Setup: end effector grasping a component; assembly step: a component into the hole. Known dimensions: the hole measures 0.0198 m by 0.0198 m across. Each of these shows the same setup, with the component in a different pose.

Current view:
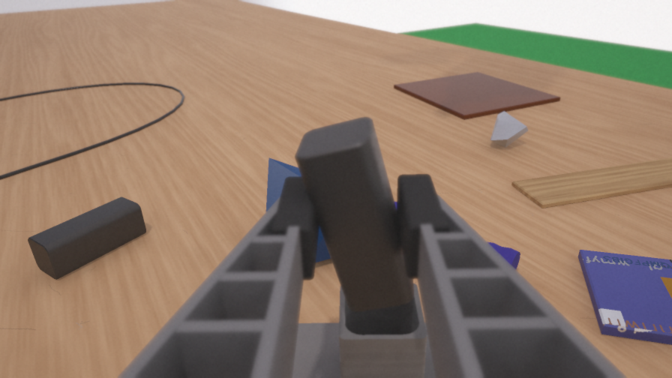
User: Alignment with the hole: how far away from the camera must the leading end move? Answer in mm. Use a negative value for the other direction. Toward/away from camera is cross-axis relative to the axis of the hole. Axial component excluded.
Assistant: +5.7
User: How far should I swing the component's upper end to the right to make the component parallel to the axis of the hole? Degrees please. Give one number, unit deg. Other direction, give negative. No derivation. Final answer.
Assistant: +14
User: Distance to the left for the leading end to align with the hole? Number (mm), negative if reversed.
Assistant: +0.1
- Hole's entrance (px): [380, 308]

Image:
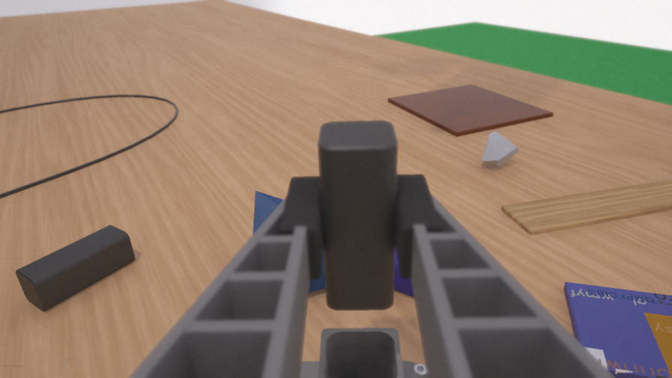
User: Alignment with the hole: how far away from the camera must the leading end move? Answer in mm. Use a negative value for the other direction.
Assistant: 0.0
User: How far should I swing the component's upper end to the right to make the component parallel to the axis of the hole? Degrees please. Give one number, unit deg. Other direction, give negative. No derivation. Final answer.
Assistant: 0
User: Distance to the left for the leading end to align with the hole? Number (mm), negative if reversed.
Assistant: 0.0
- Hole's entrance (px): [360, 357]

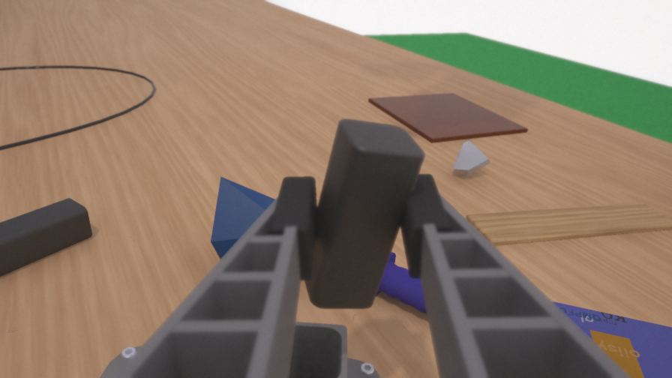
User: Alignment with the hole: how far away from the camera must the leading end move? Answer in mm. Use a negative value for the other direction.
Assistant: -0.2
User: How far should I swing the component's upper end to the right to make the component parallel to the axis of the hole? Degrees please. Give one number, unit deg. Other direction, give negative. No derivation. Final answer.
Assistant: -9
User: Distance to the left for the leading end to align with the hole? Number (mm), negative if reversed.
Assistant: +6.7
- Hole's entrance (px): [306, 351]

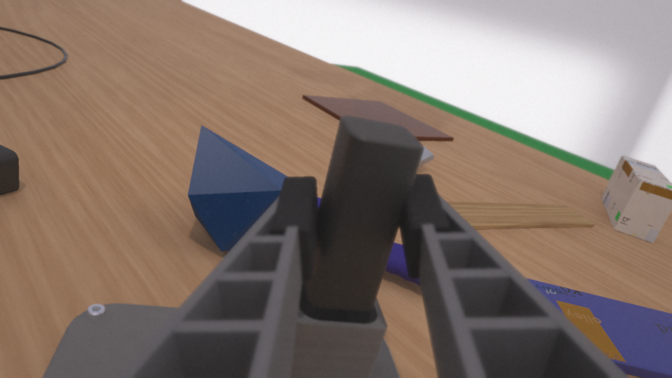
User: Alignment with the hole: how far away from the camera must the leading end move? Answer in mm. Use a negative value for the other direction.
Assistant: -0.1
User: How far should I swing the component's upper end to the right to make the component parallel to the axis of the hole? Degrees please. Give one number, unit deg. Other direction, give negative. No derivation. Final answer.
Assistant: 0
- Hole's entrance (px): [335, 296]

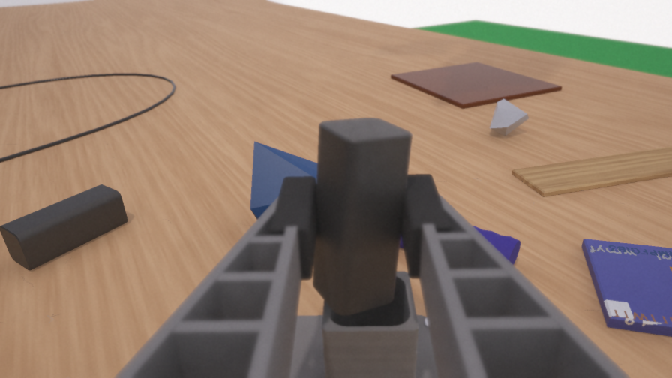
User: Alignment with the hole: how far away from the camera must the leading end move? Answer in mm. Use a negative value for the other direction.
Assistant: +0.4
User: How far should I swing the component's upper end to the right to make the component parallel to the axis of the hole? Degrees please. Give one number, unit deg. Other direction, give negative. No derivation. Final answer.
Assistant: -5
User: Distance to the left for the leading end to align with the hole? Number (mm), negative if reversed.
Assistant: -4.1
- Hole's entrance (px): [368, 298]

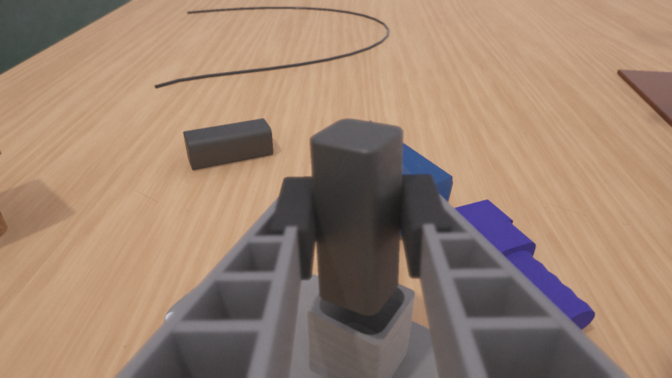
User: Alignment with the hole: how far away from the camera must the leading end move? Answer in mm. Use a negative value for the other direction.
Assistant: +5.6
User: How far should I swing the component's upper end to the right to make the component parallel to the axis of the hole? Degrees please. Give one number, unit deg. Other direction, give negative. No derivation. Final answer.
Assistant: +3
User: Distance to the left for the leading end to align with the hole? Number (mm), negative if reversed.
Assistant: -0.9
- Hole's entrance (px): [362, 300]

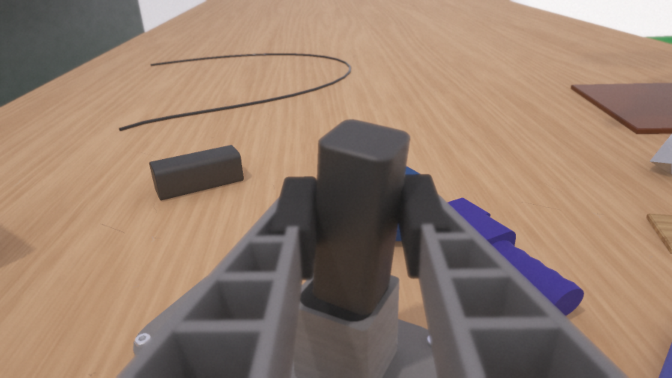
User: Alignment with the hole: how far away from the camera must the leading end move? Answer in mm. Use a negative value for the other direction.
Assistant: +0.9
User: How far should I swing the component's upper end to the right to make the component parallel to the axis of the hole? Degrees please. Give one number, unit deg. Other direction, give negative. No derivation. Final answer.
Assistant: -5
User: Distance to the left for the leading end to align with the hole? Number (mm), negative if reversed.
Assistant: +1.8
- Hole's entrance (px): [344, 290]

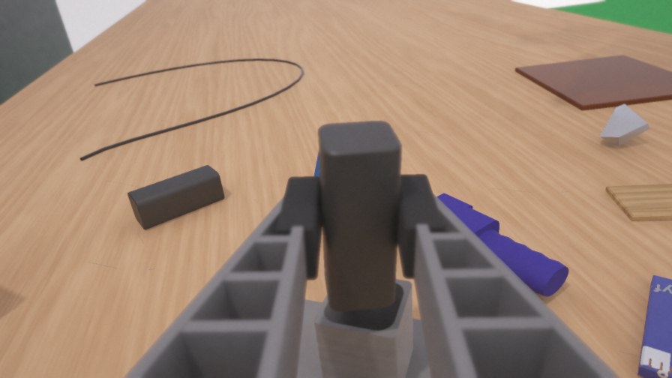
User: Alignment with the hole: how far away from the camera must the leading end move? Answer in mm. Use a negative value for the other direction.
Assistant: +6.5
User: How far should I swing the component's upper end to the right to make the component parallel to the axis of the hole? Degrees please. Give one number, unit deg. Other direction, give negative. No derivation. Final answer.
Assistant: -4
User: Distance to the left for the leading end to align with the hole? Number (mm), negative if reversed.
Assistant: -1.3
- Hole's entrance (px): [364, 301]
